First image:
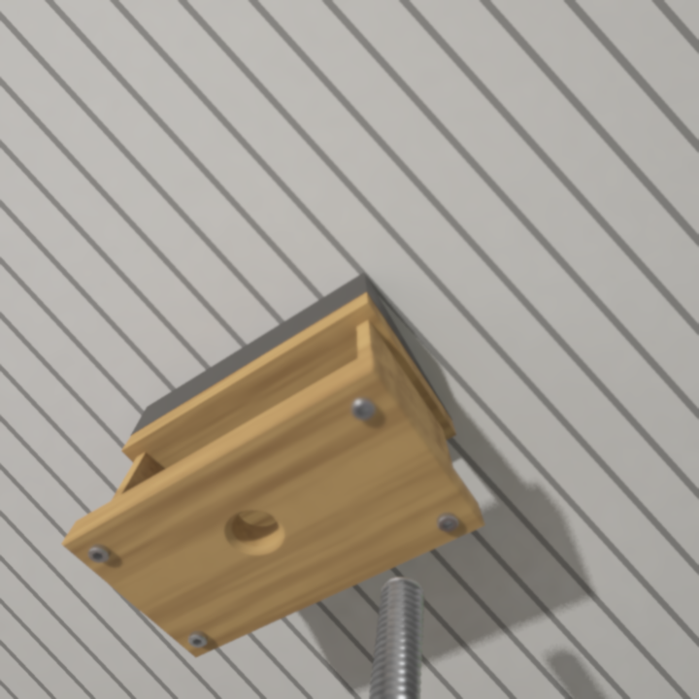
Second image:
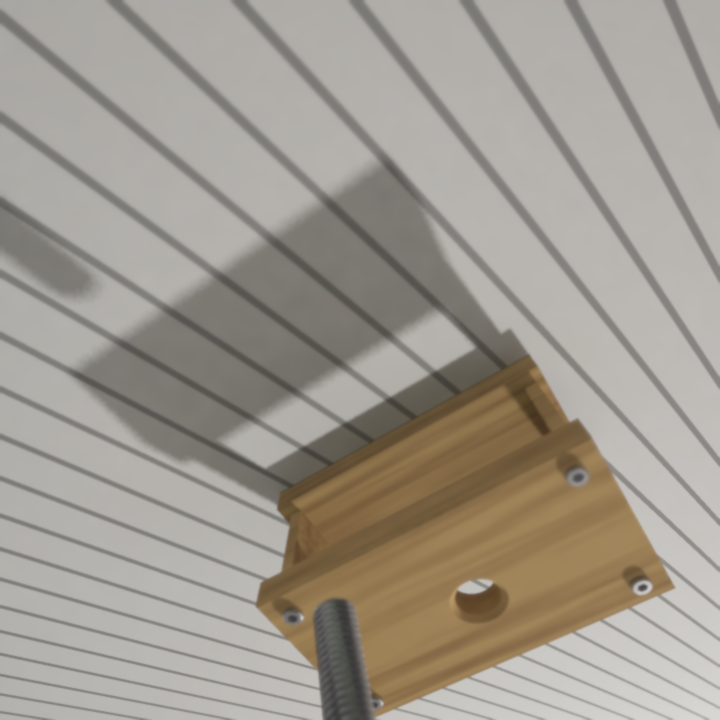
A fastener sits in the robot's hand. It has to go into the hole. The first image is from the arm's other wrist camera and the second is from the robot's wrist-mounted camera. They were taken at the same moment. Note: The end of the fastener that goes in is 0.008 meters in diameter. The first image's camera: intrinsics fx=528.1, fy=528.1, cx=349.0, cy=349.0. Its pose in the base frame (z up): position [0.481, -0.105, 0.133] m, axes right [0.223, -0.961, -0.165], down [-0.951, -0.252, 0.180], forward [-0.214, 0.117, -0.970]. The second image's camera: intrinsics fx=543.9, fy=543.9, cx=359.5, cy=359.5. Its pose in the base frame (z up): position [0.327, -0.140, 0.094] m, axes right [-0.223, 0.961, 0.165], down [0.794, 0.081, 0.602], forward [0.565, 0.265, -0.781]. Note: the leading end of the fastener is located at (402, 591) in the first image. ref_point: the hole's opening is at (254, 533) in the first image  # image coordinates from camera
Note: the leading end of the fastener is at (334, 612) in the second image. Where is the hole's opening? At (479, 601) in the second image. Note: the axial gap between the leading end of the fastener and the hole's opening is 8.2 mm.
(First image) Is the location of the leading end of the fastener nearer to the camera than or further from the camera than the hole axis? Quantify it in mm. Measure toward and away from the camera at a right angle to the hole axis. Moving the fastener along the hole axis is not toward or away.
further, 5 mm
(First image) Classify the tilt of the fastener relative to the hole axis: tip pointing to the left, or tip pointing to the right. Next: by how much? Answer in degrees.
right, 9°
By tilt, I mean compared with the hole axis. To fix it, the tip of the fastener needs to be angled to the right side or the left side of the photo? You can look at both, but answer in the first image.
It needs to be angled to the left side.
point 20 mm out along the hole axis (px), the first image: (234, 626)
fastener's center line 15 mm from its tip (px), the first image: (396, 669)
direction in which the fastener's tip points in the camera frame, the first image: [0.15, -0.42, 0.89]
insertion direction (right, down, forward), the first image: [0.00, -0.43, 0.90]
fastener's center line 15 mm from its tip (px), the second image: (345, 690)
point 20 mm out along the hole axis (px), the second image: (503, 698)
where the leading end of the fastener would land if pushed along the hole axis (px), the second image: (336, 578)
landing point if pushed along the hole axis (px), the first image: (399, 556)
